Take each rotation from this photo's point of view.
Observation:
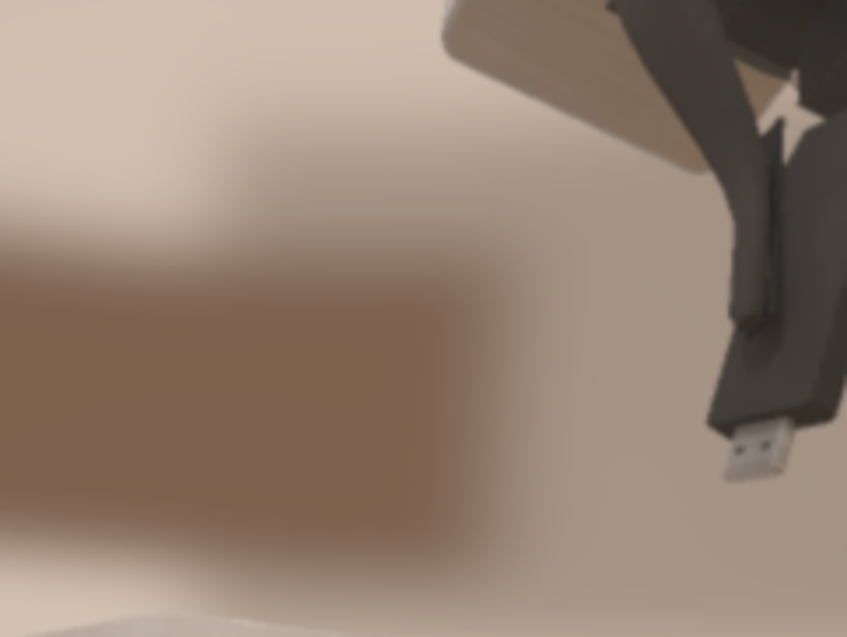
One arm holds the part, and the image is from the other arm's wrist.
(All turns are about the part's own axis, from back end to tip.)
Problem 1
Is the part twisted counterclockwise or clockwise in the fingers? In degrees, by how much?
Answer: clockwise, 15°
